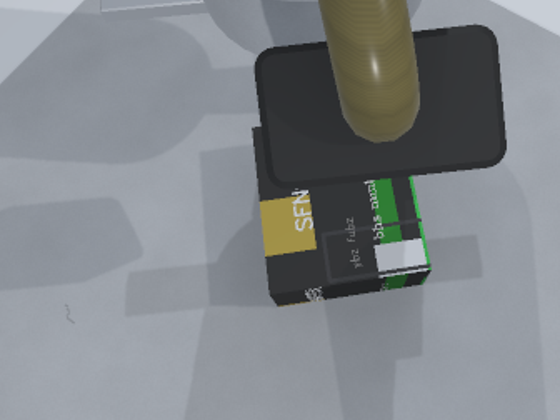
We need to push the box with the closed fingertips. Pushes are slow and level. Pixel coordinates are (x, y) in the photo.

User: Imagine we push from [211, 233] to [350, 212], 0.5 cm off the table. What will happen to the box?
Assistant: It slides along with almost no turn.
